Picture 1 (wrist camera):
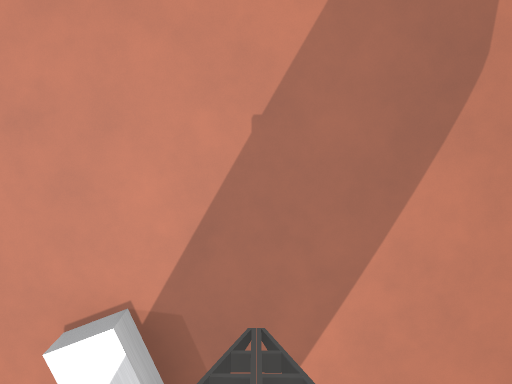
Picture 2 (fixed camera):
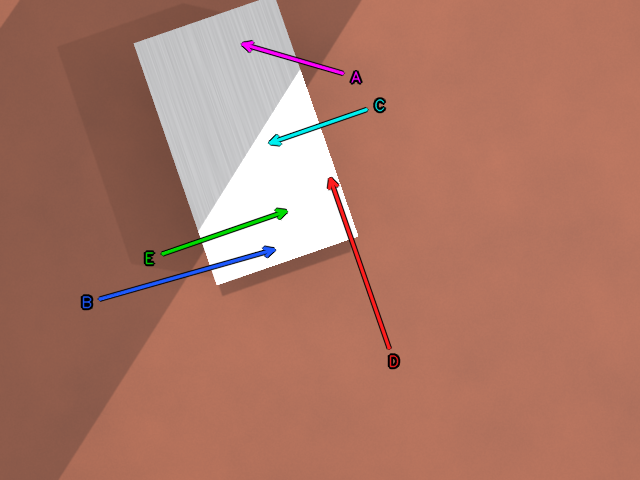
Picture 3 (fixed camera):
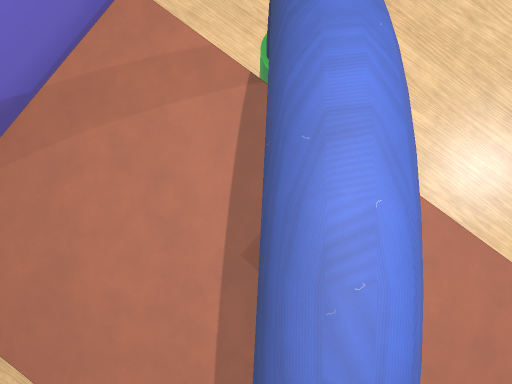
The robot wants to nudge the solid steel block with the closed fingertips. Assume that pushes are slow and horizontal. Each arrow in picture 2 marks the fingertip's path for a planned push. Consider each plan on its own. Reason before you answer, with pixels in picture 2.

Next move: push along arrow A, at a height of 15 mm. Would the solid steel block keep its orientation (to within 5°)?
Center of mass: (250, 146)
Path: (342, 73) to (243, 44)
Looking along the push, its line passes 39 mm right of the center of mass.
Pushing on the right turns it counterclockwise.
Answer: No

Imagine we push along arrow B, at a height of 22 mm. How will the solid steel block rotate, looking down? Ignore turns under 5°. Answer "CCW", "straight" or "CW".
Center of mass: (250, 146)
Path: (99, 299) to (273, 249)
Looking along the push, its line passes 43 mm right of the center of mass.
Pushing on the right turns it counterclockwise.
Answer: CCW
